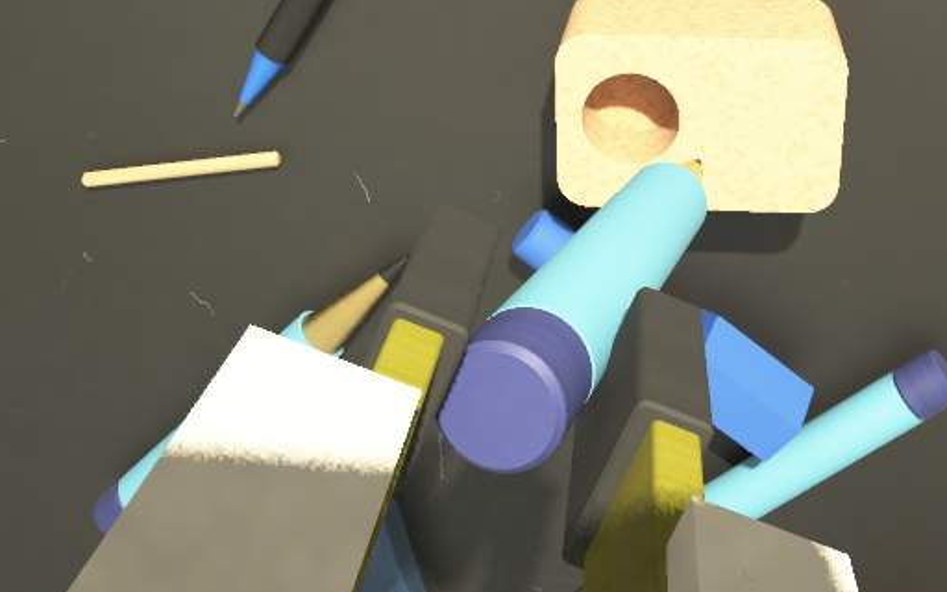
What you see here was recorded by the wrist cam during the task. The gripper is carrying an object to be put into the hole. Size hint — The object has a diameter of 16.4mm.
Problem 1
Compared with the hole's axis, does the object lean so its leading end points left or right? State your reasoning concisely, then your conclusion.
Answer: Leading end at (698, 162)
50 mm back along its center line: (653, 217)
If it were straight, that would be at (697, 275)
The difference has a component of 48.4 px left
At about 5.33 px/mm, that's 48.4 / 5.33 = 9.1 mm
Its tail end leans asin(9.1 / 50) = 10° that way, so its leading end points right
So: Right
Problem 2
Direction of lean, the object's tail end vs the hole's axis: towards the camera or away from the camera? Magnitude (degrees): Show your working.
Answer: Leading end at (698, 162)
50 mm back along its center line: (653, 217)
If it were straight, that would be at (697, 275)
The difference has a component of 48.5 px towards the camera
At about 4.69 px/mm, that's 48.5 / 4.69 = 10.3 mm
Its tail end leans asin(10.3 / 50) = 12° that way, so its leading end points away from the camera
So: Towards, 12 degrees
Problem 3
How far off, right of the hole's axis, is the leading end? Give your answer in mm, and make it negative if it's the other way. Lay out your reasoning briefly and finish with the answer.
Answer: Leading end at (698, 162), hole at (630, 119)
Gap along the axis ≈ 19.6 mm
Pushed straight in, it lands at (699, 128)
Its miss has a component of 68.9 px right
Scale that way ≈ 4.14 px/mm
Offset = 68.9 / 4.14 = 16.6 mm
So: 16.6
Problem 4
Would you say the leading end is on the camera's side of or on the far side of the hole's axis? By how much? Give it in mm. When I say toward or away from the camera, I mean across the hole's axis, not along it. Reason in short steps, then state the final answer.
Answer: Leading end at (698, 162), hole at (630, 119)
Gap along the axis ≈ 19.6 mm
Pushed straight in, it lands at (699, 128)
Its miss has a component of 3.9 px away from the camera
Scale that way ≈ 3.81 px/mm
Offset = 3.9 / 3.81 = 1.0 mm
So: Far side, 1.0 mm
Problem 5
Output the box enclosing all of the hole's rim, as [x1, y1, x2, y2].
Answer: [581, 73, 679, 163]
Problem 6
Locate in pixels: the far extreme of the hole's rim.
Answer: (627, 163)
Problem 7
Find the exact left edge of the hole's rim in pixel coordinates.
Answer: (581, 115)
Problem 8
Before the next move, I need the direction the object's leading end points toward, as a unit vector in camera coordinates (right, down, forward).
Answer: [0.21, -0.17, 0.96]
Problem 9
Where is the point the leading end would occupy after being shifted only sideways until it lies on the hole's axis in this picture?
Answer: (625, 152)
